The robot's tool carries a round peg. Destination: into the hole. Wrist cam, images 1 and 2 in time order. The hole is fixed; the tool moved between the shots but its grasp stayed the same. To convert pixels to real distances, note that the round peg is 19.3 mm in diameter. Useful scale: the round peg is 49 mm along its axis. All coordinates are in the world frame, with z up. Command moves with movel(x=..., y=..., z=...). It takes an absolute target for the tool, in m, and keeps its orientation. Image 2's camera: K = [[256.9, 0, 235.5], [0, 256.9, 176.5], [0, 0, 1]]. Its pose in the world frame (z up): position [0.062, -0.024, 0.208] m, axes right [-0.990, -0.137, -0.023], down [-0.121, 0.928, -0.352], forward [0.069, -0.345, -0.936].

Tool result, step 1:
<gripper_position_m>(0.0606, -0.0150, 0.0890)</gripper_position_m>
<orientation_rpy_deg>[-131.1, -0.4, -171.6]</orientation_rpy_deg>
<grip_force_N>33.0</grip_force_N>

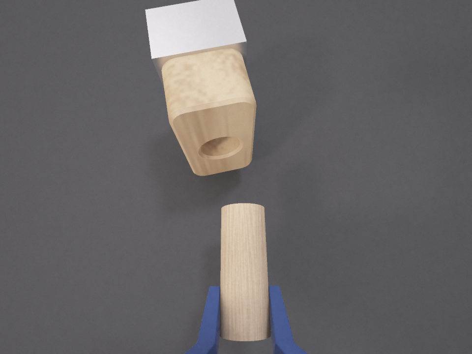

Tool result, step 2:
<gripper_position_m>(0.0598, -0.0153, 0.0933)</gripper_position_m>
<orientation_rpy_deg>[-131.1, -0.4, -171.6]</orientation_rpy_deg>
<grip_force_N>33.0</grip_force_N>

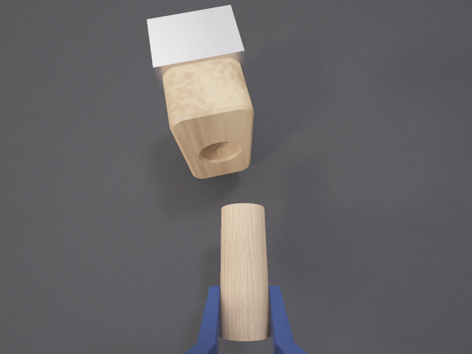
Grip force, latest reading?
33.0 N
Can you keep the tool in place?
movel(x=0.0598, y=-0.0153, z=0.0933)
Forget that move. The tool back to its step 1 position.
movel(x=0.0606, y=-0.0150, z=0.0890)
